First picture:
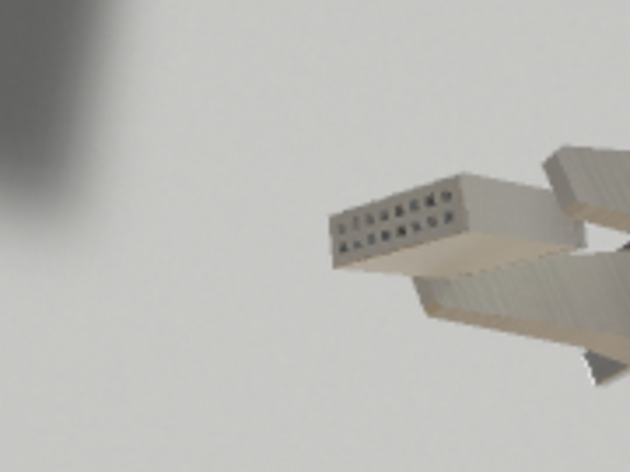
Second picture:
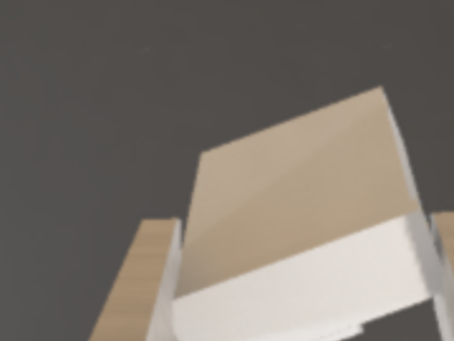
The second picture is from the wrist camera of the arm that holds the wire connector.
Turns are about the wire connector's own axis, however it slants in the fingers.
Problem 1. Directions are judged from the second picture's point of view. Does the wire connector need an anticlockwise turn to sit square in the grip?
no
